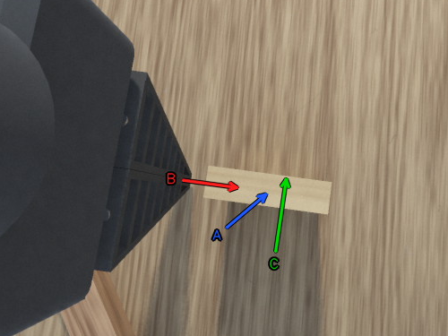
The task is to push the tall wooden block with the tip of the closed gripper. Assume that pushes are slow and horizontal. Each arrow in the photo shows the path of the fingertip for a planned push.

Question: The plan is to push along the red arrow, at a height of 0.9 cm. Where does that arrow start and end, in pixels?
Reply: From [183, 180] to [236, 187]

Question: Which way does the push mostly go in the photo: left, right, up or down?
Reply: right

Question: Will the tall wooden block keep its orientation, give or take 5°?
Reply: Yes
